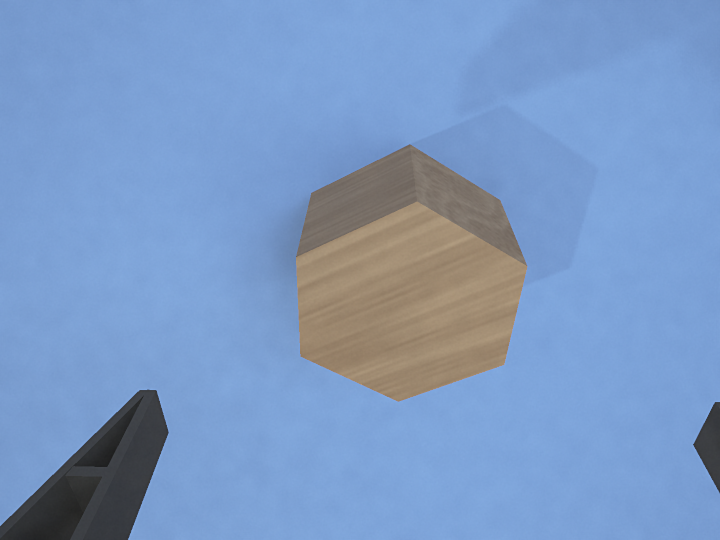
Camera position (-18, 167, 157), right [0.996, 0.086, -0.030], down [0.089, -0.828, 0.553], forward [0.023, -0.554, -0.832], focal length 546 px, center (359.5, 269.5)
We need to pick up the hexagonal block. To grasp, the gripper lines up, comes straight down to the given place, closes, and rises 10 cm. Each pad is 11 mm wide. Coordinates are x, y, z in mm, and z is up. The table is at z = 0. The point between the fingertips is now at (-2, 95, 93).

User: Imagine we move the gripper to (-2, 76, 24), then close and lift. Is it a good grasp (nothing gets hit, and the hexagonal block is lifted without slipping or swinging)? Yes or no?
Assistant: Yes

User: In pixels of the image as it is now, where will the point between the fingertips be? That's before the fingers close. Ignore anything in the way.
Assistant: (402, 281)

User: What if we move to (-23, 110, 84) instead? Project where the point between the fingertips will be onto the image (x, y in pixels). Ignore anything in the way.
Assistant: (317, 308)

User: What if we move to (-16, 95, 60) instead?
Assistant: (354, 296)

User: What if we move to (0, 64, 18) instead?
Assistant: (402, 301)

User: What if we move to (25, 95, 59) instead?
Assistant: (537, 310)
